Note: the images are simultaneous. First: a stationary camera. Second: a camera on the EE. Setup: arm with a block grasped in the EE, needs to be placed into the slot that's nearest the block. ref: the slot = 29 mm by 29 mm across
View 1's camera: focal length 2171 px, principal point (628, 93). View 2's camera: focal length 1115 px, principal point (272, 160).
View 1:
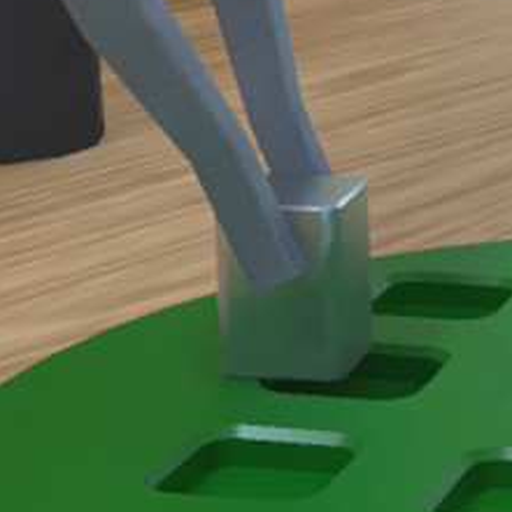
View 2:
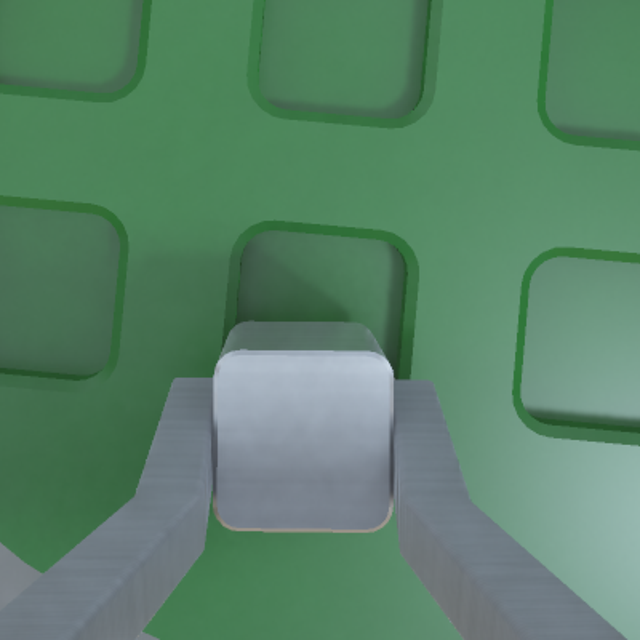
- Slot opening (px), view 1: (357, 368)
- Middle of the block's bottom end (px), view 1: (298, 360)
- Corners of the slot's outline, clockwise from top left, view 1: (258, 388), (314, 341), (450, 350), (402, 399)
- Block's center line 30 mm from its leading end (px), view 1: (292, 213)
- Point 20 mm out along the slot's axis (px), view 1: (353, 270)
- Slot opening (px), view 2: (319, 320)
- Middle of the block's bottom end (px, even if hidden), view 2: (300, 395)
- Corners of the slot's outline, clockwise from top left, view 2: (243, 227), (411, 243), (396, 412), (227, 396)
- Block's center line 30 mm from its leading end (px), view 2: (302, 434)
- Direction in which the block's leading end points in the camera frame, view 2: [0.01, 0.02, 1.00]
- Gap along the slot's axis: 0.1 mm
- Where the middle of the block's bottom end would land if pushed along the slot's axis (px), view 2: (300, 395)
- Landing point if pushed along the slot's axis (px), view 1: (298, 360)

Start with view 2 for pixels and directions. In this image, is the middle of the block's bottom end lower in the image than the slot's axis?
Yes

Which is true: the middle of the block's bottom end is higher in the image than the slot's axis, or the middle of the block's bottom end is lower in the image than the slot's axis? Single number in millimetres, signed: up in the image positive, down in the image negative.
-12.8

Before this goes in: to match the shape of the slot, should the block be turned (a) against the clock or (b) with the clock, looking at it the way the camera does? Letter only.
b

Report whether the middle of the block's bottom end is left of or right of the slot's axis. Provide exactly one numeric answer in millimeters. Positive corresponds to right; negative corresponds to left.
-3.3
